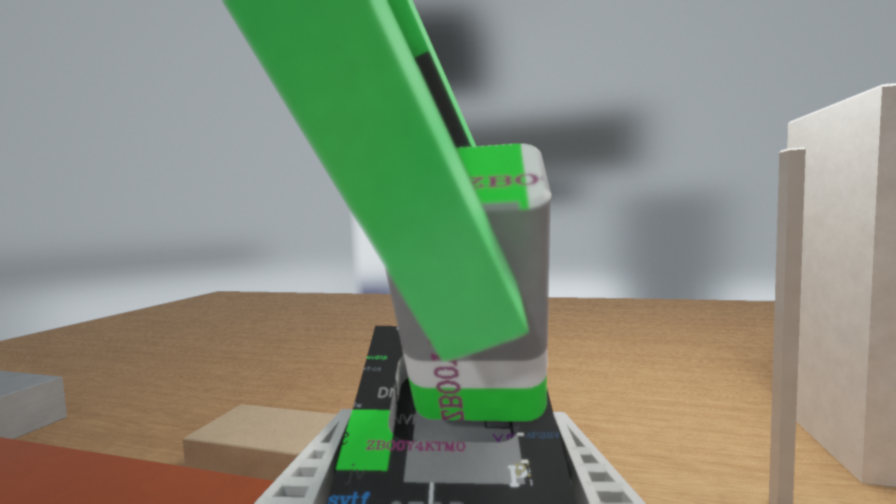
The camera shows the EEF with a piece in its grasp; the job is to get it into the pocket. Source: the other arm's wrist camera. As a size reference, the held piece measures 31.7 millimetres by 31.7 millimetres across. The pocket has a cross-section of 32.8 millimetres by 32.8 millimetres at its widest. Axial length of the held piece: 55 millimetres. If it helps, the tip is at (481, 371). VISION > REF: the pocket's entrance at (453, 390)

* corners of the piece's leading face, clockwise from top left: (432, 332), (534, 331), (543, 420), (416, 418)
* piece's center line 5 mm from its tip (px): (479, 357)
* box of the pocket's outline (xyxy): [384, 349, 522, 443]
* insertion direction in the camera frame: [0.00, 0.89, 0.46]
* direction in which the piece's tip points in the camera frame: [0.10, 0.85, 0.52]
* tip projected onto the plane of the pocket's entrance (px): (480, 391)
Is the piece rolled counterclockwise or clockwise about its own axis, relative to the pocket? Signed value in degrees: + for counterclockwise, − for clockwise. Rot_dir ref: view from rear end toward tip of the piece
-5
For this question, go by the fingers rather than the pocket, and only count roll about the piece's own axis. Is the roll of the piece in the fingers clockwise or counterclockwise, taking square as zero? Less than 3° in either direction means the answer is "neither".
clockwise
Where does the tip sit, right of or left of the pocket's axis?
right
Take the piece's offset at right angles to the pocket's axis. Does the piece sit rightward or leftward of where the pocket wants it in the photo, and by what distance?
Rightward, 7 mm
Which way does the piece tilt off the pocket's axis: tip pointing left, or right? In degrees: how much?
6° right
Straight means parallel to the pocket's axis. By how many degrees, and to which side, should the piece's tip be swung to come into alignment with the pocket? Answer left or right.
6 degrees, left
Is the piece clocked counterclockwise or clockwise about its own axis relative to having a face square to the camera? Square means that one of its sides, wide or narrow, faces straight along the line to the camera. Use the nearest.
clockwise
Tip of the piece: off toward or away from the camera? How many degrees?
Away, 4°
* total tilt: 7°
